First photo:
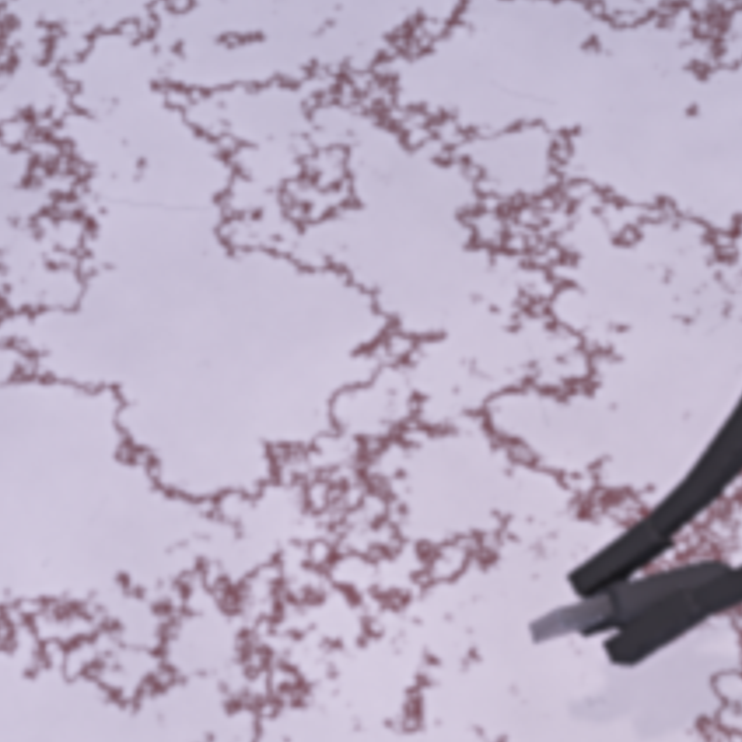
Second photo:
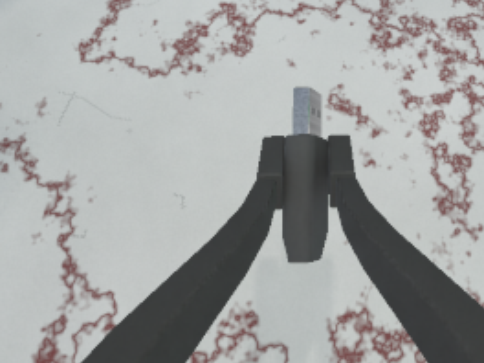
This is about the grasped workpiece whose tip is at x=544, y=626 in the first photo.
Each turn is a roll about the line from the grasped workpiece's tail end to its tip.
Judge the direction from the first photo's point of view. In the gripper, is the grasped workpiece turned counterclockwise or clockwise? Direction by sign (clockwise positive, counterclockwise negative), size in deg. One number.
17
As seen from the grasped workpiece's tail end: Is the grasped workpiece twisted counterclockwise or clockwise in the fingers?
counterclockwise
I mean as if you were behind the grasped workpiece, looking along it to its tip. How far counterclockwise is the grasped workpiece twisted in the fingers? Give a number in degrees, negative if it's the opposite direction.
17
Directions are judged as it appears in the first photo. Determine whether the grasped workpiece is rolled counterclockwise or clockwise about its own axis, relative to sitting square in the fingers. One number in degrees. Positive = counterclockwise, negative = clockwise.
-17
